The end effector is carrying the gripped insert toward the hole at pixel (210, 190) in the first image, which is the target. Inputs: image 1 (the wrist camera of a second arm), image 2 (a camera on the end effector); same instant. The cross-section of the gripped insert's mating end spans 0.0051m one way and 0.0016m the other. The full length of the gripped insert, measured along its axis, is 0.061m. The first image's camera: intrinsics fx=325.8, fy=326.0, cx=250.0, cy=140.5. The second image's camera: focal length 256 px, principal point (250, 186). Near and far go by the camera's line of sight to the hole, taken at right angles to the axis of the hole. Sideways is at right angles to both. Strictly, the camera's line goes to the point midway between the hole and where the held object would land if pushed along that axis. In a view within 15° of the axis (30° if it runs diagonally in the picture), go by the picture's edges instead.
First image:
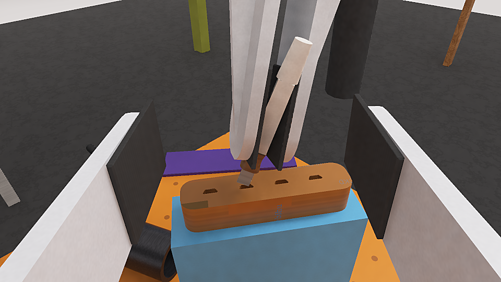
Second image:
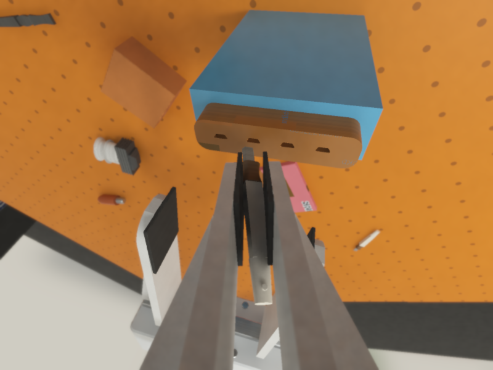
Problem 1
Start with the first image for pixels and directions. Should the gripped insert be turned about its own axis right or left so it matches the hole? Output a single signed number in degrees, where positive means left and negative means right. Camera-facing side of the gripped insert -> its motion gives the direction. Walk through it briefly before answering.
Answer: Across its tip, its midline runs from (236, 180) to (249, 185)
Matched to the hole, that would run from (236, 182) to (249, 183)
So it's rolled about 20° left
=> -20
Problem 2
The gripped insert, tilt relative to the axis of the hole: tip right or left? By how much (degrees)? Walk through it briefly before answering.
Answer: Tip at (242, 182)
50 mm back along its center line: (289, 73)
If it were straight, that would be at (238, 62)
The difference has a component of 49.3 px right
At about 3.29 px/mm, that's 49.3 / 3.29 = 15.0 mm
Its back end leans asin(15.0 / 50) = 17° that way, so its tip points left
=> left, 17°
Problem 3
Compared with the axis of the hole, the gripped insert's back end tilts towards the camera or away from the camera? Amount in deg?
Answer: towards, 5°
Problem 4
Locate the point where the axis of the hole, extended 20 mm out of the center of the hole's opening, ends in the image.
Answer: (205, 151)
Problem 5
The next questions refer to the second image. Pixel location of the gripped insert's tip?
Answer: (248, 148)
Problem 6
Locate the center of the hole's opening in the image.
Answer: (220, 136)
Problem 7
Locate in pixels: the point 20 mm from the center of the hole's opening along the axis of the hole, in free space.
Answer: (205, 168)
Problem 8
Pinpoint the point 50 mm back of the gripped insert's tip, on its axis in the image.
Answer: (259, 266)
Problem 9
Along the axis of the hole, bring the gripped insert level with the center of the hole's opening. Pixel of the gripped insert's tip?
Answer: (250, 143)
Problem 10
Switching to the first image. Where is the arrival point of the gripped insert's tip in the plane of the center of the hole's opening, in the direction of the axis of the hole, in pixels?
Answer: (243, 189)
